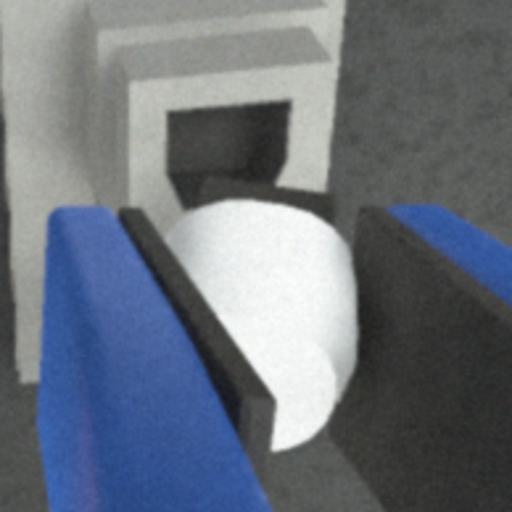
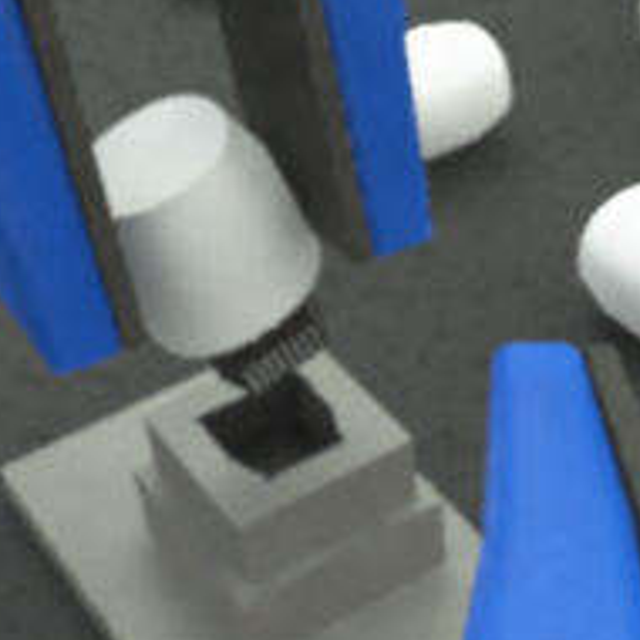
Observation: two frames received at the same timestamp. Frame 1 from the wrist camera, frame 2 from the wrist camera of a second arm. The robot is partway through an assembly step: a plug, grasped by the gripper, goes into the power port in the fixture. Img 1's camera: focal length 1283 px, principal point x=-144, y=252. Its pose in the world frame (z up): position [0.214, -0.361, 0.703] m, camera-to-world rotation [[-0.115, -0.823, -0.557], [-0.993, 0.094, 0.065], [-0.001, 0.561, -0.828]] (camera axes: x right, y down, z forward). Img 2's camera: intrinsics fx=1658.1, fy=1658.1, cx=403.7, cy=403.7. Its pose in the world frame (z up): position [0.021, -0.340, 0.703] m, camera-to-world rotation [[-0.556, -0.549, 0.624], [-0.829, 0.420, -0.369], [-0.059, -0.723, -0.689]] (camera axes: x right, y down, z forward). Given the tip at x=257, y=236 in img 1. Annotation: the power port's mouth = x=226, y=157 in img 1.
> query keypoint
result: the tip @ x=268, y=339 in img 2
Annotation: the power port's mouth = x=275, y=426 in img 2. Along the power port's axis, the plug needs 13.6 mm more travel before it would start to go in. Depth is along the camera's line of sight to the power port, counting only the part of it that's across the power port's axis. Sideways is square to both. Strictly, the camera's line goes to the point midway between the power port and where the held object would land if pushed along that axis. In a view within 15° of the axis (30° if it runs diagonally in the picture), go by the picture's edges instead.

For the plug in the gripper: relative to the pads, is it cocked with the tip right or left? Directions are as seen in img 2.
right
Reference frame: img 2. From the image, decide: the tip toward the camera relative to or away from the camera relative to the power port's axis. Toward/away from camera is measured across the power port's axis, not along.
toward
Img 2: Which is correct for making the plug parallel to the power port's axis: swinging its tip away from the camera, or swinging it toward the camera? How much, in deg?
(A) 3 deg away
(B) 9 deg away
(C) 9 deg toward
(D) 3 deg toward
D
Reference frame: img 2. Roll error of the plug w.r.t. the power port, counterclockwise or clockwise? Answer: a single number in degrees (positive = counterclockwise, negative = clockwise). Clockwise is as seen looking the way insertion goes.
-6
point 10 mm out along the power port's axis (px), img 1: x=249, y=205
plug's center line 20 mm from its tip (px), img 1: x=246, y=344
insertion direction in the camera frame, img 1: [0.00, -0.56, 0.83]
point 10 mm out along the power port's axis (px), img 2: x=264, y=357
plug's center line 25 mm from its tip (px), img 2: x=157, y=165
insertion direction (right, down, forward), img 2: [0.06, 0.72, 0.69]
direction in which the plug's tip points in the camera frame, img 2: [0.34, 0.60, 0.72]
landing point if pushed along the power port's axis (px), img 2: x=283, y=434
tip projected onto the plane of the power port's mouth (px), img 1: x=226, y=169
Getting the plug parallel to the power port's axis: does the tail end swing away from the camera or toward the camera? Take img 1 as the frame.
away
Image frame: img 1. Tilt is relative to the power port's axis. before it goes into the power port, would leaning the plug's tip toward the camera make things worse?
no
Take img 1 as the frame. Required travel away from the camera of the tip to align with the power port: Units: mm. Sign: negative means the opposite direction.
-1.4
